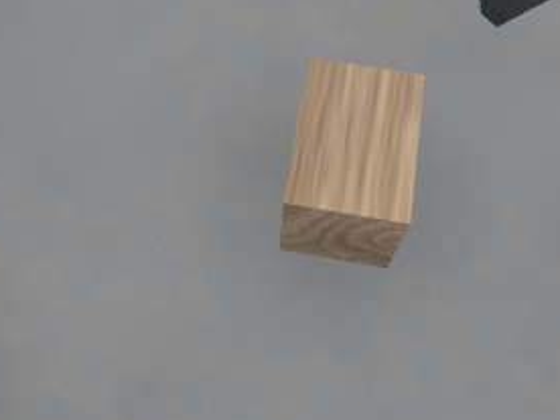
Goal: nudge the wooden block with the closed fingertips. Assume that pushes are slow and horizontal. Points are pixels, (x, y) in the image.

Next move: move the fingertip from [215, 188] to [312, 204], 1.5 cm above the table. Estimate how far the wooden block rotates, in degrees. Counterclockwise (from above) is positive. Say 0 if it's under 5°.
35
